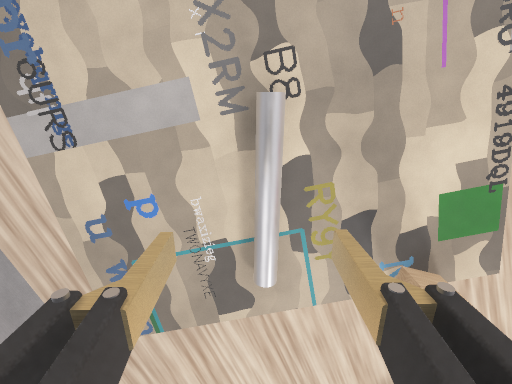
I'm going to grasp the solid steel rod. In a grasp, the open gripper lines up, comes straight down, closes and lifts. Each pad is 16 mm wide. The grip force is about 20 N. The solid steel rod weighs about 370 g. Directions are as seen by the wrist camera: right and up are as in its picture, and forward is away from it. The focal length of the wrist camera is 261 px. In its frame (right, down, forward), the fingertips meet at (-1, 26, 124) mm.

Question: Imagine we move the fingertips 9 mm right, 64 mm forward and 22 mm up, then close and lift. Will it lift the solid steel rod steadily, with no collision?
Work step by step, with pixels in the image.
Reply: Open fingertips: (215, 198) and (319, 196)
Their height above the table: 22 mm
Way in: clear.
Between the pads: nothing. They close 2 mm short of it.
Answer: No
